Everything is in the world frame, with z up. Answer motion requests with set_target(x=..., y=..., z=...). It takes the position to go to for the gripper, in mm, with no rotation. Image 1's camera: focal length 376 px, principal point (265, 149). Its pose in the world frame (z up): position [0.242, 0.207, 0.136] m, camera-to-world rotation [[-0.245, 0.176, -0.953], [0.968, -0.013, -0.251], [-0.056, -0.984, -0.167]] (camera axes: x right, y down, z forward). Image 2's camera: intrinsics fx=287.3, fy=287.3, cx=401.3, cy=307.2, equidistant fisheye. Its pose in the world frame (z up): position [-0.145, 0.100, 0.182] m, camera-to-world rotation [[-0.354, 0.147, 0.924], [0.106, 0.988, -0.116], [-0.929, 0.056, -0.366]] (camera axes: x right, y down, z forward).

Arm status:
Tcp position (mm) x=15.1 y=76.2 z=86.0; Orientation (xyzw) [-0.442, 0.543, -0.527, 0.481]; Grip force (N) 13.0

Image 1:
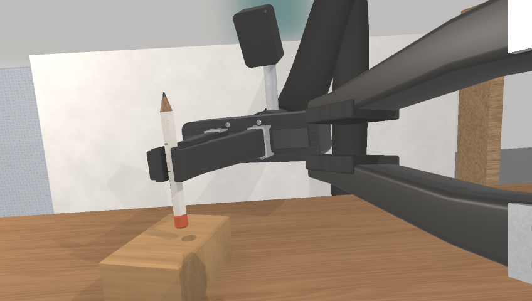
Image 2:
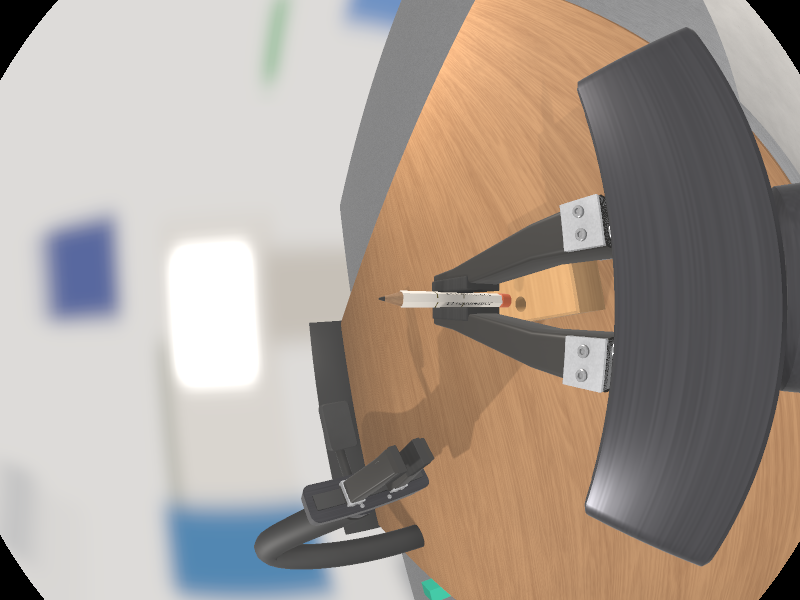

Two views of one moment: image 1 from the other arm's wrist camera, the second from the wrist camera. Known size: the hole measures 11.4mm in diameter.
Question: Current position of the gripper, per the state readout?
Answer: x=15.1 y=76.2 z=86.0
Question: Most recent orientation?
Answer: [-0.442, 0.543, -0.527, 0.481]
